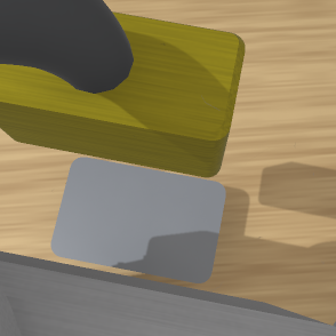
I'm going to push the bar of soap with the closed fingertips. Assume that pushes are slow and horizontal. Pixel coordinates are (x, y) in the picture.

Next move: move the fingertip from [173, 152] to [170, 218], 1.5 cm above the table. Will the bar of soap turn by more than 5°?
Yes
